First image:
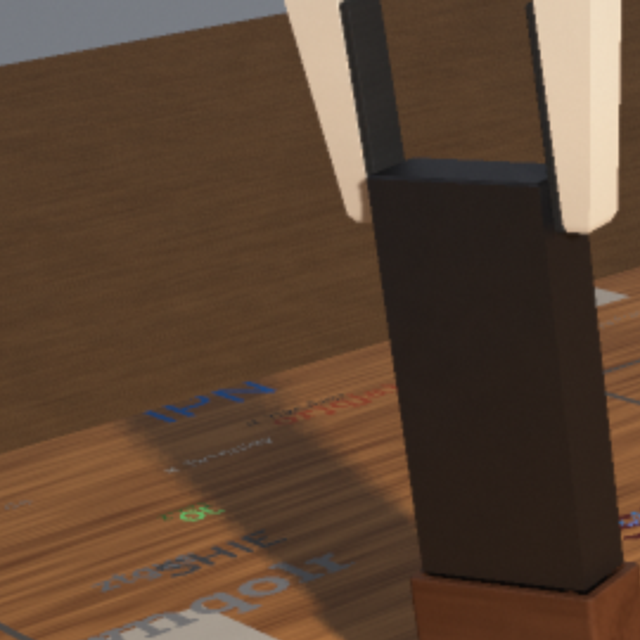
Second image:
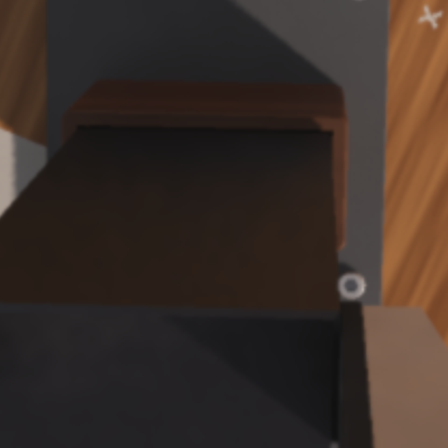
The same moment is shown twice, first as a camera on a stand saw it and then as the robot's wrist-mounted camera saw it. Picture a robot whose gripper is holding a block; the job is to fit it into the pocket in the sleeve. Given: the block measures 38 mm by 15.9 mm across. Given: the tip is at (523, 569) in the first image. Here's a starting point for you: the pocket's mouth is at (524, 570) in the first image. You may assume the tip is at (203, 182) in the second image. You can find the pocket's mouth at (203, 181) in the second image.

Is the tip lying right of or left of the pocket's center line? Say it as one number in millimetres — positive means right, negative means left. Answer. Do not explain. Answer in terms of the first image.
-0.1

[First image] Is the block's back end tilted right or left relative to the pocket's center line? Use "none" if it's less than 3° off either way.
none
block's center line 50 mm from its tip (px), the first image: (493, 332)
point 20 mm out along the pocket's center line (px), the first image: (512, 477)
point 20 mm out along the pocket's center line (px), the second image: (192, 215)
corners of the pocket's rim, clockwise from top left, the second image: (75, 124), (333, 130), (331, 237), (76, 232)
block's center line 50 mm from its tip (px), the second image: (168, 284)
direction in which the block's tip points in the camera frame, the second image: [0.01, -0.12, 0.99]
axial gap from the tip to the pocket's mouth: 0.2 mm
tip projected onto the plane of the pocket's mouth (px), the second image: (203, 182)
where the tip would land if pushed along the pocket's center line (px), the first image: (523, 570)
